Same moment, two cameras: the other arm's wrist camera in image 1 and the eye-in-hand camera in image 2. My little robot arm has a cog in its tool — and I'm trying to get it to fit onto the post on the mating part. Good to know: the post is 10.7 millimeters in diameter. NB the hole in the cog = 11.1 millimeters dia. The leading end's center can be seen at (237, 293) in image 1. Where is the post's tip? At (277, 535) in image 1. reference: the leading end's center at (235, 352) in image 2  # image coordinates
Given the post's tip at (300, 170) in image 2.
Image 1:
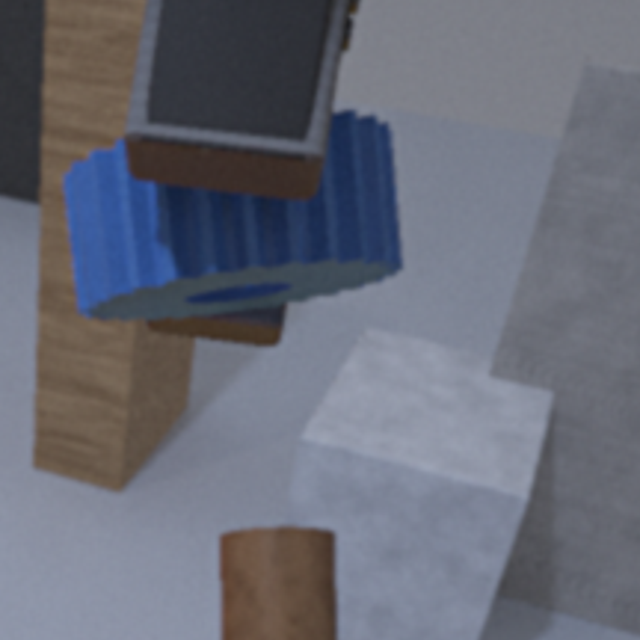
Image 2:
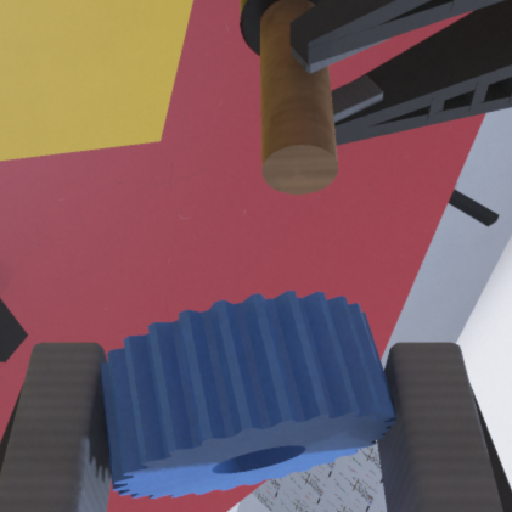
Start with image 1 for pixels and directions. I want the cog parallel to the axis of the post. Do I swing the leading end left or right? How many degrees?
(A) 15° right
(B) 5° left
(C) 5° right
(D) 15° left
B

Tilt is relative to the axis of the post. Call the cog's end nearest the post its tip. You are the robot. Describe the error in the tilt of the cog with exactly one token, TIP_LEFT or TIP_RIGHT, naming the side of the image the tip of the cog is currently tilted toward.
TIP_RIGHT

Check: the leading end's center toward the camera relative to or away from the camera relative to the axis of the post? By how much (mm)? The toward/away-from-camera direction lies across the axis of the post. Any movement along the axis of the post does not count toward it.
Away, 9 mm

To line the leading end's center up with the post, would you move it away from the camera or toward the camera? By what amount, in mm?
Toward, 9 mm

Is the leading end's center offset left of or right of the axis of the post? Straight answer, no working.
Left

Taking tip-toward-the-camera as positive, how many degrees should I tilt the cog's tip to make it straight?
13 degrees

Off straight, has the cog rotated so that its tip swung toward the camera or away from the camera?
Away from the camera
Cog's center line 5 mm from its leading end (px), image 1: (232, 243)
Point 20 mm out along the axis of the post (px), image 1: (273, 326)
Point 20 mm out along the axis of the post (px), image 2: (306, 294)
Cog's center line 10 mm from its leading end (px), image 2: (253, 432)
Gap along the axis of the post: 27 mm
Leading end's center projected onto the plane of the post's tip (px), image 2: (237, 184)
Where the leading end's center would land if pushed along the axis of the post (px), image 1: (240, 548)

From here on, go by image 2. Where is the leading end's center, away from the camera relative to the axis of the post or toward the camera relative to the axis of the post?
Away

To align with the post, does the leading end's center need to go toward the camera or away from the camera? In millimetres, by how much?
Toward, 3 mm

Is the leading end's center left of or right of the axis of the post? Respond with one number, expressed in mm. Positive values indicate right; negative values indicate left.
-9
